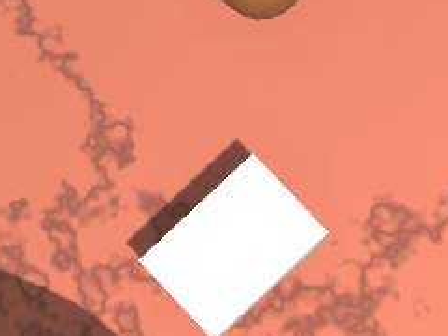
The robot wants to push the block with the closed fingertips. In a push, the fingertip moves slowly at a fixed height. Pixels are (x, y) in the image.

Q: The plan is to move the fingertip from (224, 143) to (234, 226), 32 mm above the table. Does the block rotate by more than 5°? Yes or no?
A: Yes
